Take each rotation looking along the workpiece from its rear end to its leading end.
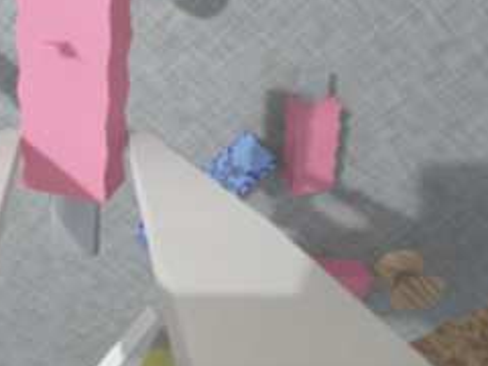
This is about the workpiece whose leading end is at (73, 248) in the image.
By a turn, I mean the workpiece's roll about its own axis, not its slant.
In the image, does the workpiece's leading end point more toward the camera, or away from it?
away
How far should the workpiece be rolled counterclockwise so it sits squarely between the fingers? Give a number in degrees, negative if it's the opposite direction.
23.1
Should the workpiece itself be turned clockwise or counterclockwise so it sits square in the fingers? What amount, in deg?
23.1° counterclockwise
